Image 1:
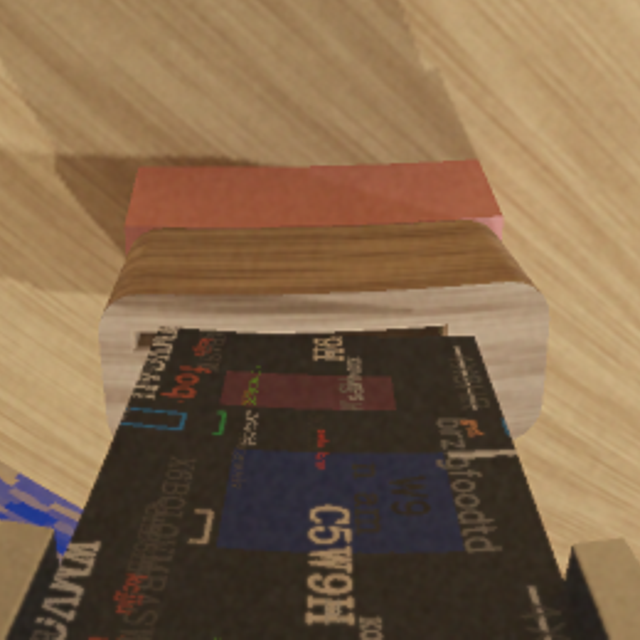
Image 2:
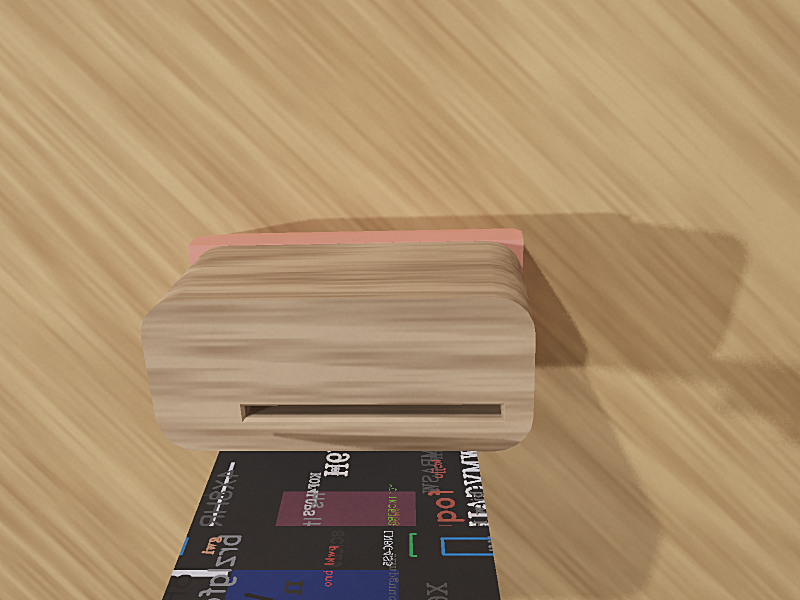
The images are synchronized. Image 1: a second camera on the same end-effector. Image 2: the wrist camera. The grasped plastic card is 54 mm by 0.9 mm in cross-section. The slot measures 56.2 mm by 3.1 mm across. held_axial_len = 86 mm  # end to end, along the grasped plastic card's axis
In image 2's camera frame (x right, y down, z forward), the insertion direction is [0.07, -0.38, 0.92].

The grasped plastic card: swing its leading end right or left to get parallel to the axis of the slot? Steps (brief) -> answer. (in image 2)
Leading end at (348, 452)
30 mm back along its center line: (337, 547)
If it were straight, that would be at (326, 547)
The difference has a component of 10.7 px right
At about 5.71 px/mm, that's 10.7 / 5.71 = 1.9 mm
Its tail end leans asin(1.9 / 30) = 4° that way, so its leading end points left
Final answer: Right
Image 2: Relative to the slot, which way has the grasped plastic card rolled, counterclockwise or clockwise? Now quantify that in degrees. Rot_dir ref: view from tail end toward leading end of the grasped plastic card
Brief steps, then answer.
Across its leading end, its midline runs from (226, 452) to (469, 452)
Matched to the slot, that would run from (226, 456) to (469, 448)
So it's rolled about 2° clockwise
Final answer: 2 degrees clockwise
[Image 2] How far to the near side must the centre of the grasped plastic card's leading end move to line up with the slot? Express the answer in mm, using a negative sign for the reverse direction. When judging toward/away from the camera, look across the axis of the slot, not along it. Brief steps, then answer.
Image 2: leading end at (348, 452), slot at (371, 412)
Image 1: leading end at (317, 337), slot at (290, 342)
Let g be the gap along the axis, d the offset away from image 2's camera, and s the offset to the right in image 2
s ≈ -3.2 mm
In image 2 it looks 9.0 mm out along the axis: 0.52 g + 0.86 d + 0.02 s = 9.0
In image 1 it looks -0.6 mm out along the axis: 0.46 g - 0.86 d - 0.24 s = -0.6
Solving: g = 7.9 mm, d = 5.8 mm
Final answer: 5.8
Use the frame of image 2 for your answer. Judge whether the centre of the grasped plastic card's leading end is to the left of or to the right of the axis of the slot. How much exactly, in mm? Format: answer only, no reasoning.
3.2 mm left
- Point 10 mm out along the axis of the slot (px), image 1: (291, 367)
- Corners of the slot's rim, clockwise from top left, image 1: (134, 333), (444, 327), (443, 341), (135, 348)
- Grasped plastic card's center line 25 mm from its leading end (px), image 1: (315, 412)
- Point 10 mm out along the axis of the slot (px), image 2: (366, 437)
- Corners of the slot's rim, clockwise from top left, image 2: (243, 406), (501, 406), (501, 419), (245, 419)
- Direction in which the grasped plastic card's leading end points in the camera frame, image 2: [0.00, -0.37, 0.93]
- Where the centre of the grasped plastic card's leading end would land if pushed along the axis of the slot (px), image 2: (352, 432)
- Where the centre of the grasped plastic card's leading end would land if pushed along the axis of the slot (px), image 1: (314, 317)
